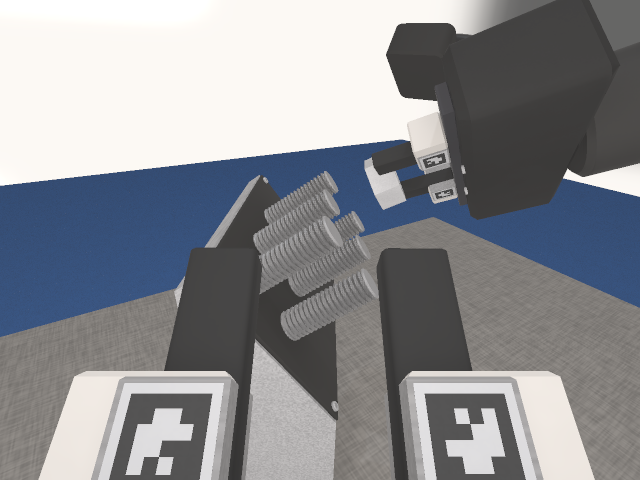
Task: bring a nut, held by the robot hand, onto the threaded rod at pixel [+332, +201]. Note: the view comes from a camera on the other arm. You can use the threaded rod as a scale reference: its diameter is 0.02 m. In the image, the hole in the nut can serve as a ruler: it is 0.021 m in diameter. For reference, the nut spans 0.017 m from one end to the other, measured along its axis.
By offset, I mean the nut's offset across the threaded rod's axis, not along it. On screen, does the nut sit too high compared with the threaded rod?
No
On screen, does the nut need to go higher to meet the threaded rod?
Yes
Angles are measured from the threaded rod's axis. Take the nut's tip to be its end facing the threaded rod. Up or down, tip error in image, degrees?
Up 9°
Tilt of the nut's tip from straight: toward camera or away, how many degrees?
Away, 3°
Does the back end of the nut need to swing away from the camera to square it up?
Yes
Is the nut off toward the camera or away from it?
away
